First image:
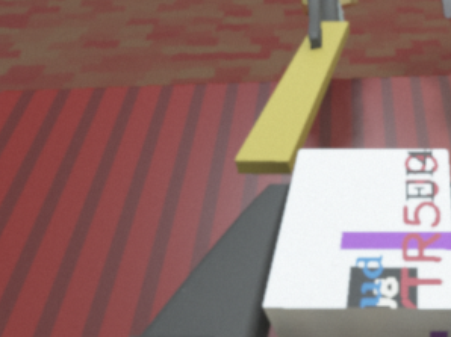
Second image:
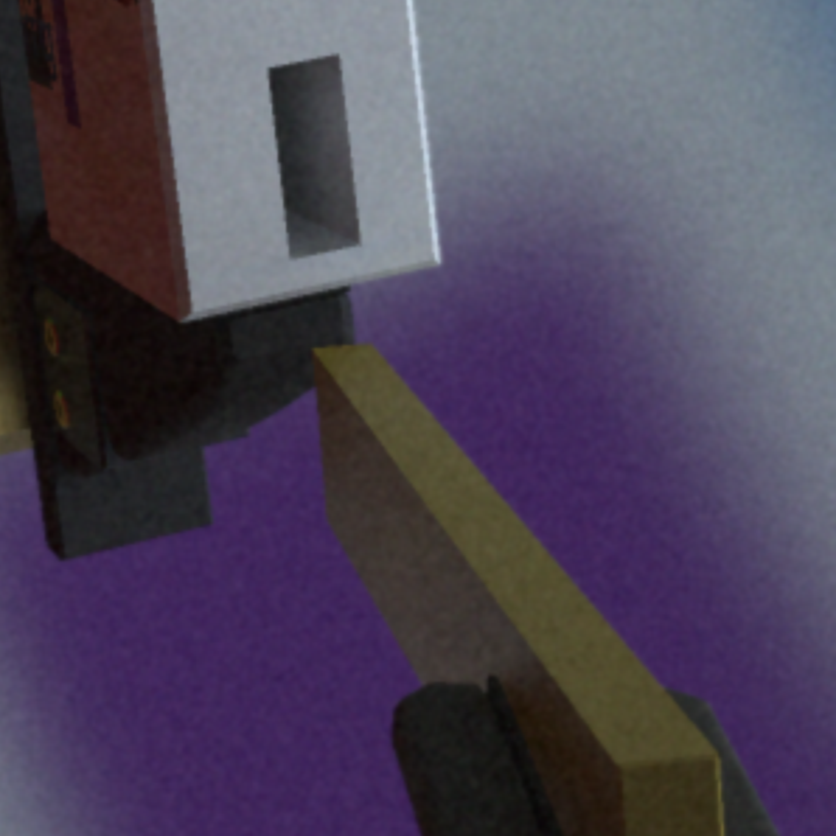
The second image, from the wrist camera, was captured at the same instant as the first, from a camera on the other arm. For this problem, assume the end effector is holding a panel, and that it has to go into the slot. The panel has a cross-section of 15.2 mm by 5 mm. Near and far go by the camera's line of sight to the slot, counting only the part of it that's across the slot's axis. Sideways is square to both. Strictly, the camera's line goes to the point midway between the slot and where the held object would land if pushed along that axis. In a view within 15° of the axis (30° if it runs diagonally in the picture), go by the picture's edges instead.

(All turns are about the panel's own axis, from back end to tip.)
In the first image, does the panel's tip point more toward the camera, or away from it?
toward
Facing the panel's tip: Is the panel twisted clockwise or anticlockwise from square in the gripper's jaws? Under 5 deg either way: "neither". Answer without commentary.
clockwise
